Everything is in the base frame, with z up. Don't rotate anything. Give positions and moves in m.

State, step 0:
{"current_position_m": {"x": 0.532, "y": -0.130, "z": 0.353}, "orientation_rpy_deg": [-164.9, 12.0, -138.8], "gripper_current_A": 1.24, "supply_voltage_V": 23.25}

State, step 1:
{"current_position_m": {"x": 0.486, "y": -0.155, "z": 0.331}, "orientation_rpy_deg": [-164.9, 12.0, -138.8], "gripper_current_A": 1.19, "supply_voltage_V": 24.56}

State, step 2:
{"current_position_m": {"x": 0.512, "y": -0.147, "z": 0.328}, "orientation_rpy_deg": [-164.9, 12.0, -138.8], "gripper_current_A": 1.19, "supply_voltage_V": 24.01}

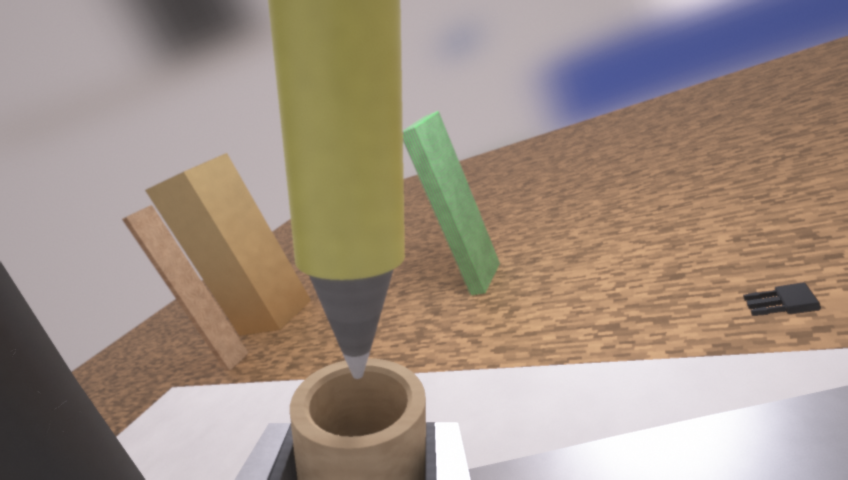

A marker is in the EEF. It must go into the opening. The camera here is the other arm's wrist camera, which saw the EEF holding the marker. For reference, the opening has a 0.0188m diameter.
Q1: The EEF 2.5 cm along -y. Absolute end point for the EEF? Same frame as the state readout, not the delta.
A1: {"x": 0.512, "y": -0.172, "z": 0.328}
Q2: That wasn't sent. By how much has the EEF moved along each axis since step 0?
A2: {"x": -0.020, "y": -0.017, "z": -0.025}
